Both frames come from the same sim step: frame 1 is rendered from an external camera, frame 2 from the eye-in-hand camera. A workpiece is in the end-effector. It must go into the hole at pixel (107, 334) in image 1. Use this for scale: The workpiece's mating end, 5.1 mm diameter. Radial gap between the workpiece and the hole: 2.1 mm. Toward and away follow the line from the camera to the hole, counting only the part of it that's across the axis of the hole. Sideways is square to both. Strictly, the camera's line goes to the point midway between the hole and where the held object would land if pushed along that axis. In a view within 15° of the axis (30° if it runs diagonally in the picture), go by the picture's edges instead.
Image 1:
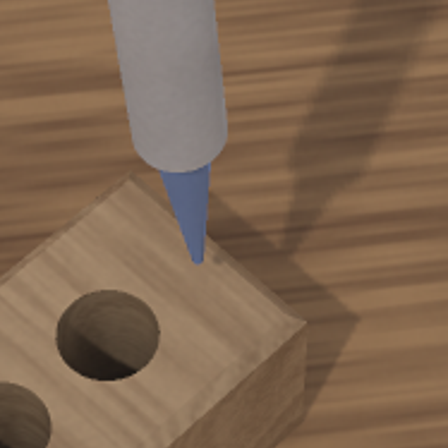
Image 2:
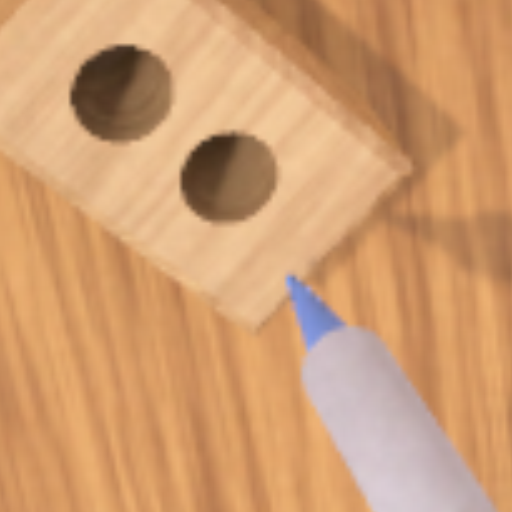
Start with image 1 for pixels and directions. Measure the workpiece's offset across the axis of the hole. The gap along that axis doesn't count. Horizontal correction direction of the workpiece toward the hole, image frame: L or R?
L

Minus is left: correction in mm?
-8 mm

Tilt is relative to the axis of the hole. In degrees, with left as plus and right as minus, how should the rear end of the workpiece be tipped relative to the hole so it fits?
-3°

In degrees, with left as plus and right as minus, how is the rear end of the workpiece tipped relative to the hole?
+3°

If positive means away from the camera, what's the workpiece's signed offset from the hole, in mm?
+4 mm

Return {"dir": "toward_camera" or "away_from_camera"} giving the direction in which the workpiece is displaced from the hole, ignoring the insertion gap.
{"dir": "away_from_camera"}
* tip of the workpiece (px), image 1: (197, 259)
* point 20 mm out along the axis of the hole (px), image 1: (96, 215)
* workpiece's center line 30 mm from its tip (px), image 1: (169, 58)
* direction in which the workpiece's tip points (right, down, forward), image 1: [0.05, 0.46, 0.88]
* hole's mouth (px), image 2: (229, 178)
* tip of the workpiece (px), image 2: (291, 279)
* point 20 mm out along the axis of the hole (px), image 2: (279, 271)
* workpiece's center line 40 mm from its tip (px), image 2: (414, 480)
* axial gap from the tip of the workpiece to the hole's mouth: 6 mm
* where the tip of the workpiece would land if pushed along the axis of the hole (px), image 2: (275, 251)
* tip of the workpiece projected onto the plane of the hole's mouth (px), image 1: (198, 294)
